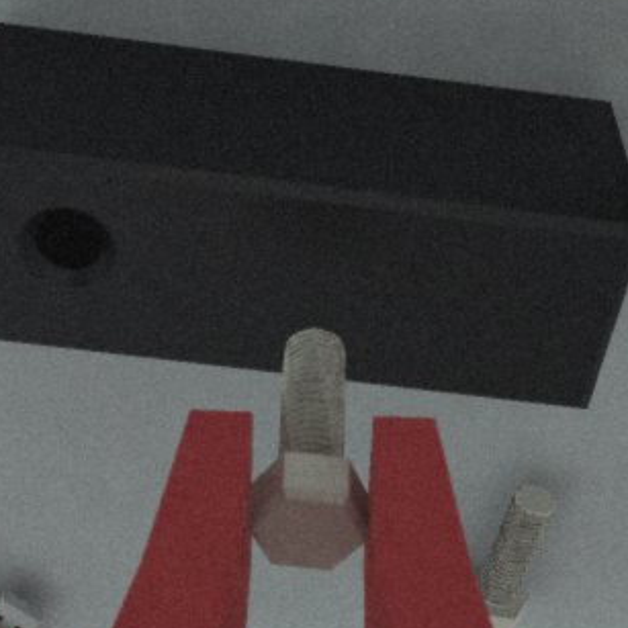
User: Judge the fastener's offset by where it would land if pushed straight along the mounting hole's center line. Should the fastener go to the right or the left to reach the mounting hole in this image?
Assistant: The left
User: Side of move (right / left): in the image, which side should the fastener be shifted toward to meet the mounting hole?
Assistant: Left
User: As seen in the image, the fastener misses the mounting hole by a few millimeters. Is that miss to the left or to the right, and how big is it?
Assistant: To the right, 26 mm
